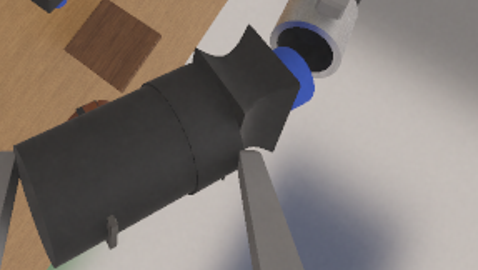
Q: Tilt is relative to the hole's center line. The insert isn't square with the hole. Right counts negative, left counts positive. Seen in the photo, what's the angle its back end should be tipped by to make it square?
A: -31°
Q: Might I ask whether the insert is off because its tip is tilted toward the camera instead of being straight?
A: Yes
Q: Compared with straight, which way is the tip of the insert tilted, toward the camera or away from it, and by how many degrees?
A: Toward the camera, 7°
